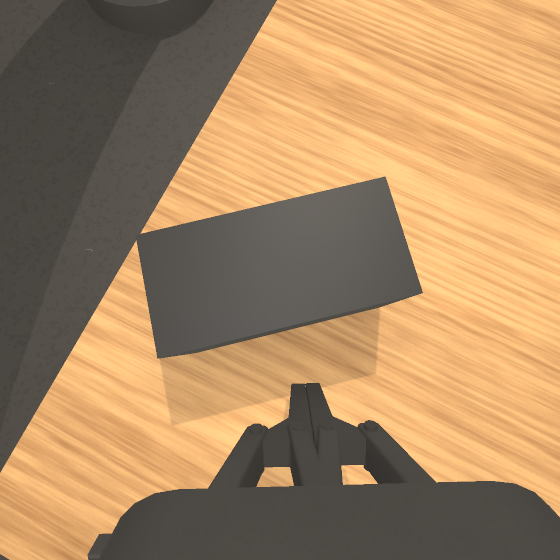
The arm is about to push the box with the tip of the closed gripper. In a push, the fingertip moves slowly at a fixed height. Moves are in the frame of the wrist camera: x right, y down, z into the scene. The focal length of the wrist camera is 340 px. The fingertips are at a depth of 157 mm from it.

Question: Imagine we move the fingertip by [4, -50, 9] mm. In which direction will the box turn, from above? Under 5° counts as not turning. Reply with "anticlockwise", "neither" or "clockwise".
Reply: anticlockwise

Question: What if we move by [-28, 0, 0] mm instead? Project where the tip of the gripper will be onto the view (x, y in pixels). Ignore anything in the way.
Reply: [244, 394]
